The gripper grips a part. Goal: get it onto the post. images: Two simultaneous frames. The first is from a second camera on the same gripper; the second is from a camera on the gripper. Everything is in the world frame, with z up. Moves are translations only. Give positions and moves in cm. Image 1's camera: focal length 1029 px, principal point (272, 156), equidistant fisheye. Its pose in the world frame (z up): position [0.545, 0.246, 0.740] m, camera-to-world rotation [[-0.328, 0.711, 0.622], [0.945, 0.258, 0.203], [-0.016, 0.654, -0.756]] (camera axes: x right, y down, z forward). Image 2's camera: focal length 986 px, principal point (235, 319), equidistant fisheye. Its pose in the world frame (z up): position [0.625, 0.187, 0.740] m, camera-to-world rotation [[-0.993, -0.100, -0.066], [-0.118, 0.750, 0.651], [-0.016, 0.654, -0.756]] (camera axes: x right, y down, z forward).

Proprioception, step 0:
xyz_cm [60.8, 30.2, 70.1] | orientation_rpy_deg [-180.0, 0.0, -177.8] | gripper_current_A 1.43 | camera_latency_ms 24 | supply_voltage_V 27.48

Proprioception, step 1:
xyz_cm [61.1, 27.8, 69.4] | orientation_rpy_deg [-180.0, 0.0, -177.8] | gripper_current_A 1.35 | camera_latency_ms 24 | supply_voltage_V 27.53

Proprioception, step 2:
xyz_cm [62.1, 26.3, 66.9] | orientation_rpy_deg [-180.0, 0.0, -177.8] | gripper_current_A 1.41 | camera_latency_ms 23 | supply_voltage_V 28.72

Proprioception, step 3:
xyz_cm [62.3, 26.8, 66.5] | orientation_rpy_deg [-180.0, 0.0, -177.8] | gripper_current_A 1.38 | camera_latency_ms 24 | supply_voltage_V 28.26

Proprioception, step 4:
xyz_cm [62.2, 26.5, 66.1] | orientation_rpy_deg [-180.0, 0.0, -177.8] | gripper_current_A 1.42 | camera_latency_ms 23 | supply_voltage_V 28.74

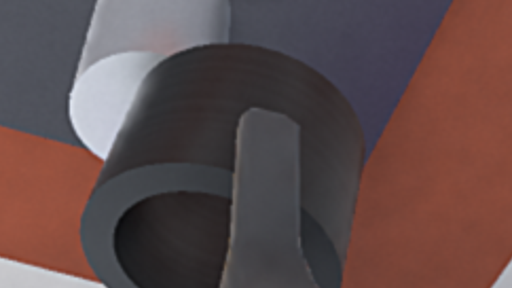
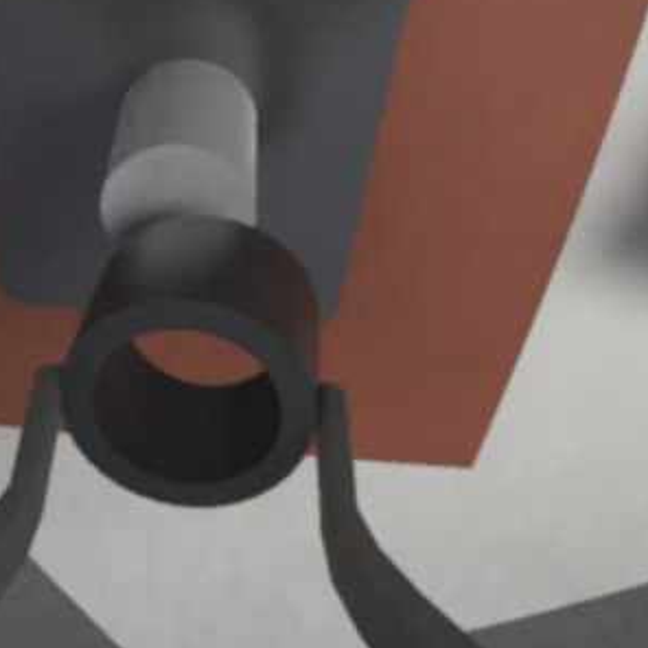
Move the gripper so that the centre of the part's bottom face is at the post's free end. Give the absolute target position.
[62.7, 25.3, 65.6]
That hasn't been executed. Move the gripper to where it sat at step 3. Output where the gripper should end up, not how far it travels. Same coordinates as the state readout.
[62.3, 26.8, 66.5]
